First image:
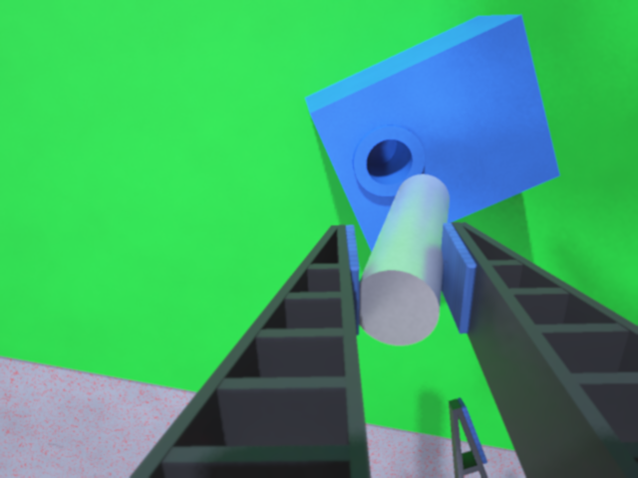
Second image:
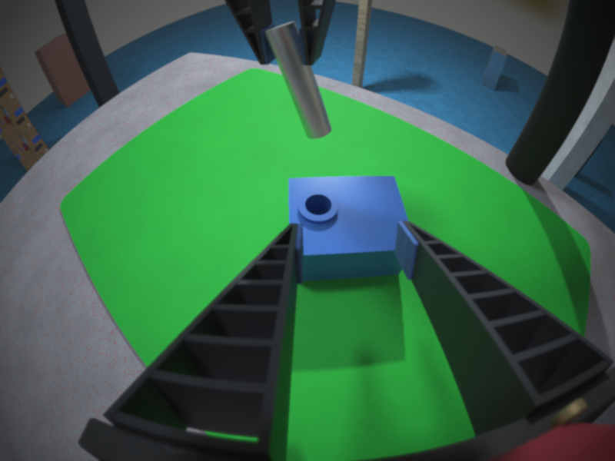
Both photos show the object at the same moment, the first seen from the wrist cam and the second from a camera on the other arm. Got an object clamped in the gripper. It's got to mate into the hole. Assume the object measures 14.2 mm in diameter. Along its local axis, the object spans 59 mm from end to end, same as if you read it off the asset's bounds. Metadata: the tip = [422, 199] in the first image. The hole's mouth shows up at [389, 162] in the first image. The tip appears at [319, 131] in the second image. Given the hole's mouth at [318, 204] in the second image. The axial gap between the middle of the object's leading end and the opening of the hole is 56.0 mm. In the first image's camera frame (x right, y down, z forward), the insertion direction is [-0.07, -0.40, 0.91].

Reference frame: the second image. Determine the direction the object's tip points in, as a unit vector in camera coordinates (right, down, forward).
[0.31, 0.62, 0.72]
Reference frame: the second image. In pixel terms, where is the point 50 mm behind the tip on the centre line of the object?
[286, 43]
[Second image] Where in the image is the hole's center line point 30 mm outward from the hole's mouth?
[319, 172]
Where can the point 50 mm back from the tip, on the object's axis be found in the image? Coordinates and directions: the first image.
[401, 283]
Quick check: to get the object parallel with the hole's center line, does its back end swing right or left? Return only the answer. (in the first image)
right
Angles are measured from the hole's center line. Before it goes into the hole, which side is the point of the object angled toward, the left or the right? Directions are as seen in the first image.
It's angled toward the right.
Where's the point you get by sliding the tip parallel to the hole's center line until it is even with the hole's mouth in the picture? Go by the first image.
[383, 150]
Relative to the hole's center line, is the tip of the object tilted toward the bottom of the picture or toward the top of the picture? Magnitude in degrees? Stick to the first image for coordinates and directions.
down, 1°
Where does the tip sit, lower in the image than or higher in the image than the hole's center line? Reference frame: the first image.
higher
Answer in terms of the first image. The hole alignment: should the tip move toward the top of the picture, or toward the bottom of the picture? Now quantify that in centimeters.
down, 0.47 cm
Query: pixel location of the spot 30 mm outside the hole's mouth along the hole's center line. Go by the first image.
[408, 186]
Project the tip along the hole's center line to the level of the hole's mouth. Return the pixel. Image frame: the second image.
[317, 198]
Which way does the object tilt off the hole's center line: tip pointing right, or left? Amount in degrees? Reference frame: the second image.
right, 18°
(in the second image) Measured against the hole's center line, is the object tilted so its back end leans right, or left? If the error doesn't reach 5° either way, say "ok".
left
